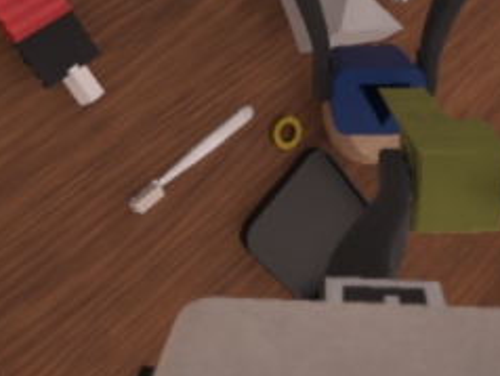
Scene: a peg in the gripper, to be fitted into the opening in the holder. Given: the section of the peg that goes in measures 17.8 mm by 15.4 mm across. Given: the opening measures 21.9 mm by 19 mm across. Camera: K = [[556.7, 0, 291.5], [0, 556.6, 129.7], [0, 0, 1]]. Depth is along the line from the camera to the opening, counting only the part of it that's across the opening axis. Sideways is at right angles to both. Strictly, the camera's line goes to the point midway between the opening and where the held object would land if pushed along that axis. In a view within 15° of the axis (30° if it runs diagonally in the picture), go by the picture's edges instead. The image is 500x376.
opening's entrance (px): (383, 98)
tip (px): (400, 100)
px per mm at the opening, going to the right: 2.5
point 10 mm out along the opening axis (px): (388, 106)
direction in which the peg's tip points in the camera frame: [-0.02, -0.36, 0.93]
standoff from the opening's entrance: 11 mm
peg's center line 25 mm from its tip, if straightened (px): (415, 123)
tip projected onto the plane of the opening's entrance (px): (395, 92)
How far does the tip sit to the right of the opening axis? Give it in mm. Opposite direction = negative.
5
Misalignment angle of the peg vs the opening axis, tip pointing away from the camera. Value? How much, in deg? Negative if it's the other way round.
0.4
